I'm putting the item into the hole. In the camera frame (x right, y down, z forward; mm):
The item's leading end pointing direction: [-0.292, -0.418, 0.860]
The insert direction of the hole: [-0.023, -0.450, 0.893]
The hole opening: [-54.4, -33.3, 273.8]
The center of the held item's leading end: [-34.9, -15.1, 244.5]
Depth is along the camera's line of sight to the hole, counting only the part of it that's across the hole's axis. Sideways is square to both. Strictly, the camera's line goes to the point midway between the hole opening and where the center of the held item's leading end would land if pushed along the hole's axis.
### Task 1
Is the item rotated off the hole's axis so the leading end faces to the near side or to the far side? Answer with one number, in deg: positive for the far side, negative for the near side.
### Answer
7
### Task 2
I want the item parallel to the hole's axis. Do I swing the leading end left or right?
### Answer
right
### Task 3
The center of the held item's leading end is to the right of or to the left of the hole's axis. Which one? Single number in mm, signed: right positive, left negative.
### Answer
18.5
